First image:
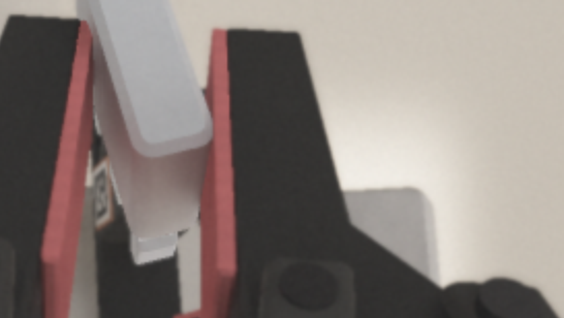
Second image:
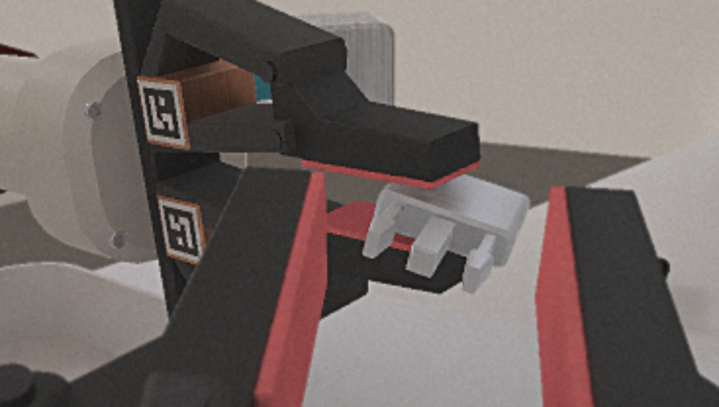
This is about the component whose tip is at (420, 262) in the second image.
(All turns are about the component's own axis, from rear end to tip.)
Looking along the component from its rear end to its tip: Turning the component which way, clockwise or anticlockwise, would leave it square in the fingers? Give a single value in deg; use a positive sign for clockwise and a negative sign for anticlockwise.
19
